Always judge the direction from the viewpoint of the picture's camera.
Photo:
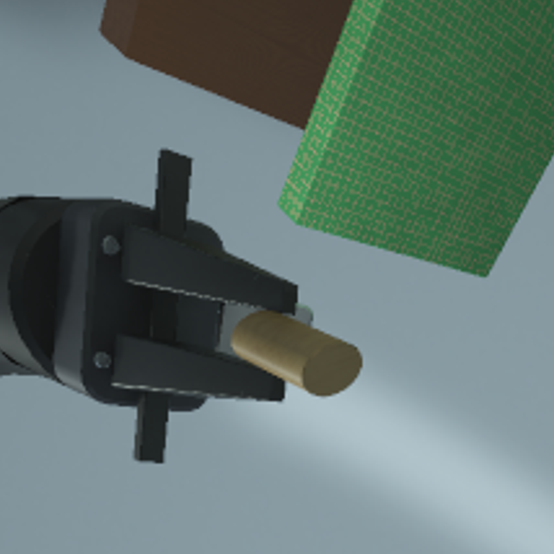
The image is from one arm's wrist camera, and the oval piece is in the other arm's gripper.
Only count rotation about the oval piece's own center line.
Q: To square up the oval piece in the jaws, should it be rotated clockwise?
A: Yes
